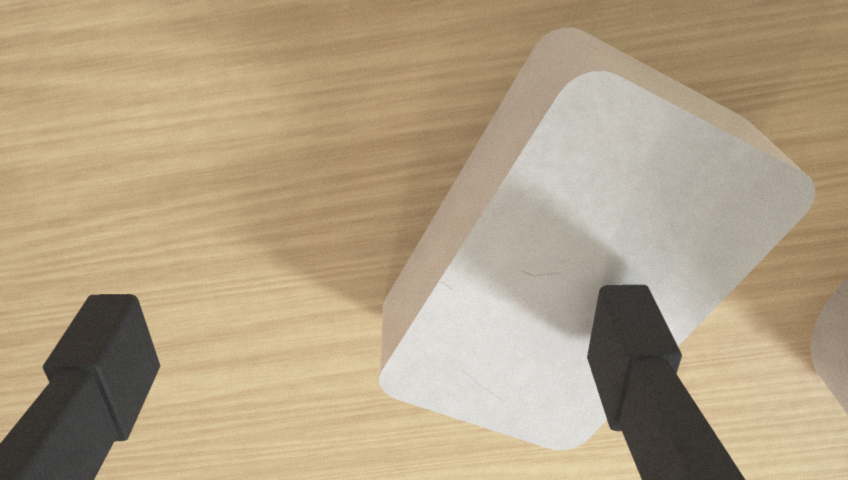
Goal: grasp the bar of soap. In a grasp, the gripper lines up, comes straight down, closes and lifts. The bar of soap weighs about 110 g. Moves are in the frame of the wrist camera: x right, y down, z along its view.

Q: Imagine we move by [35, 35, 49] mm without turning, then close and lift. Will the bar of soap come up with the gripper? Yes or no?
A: No

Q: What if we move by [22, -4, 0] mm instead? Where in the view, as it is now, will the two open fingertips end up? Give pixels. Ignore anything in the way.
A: [254, 314] and [695, 305]
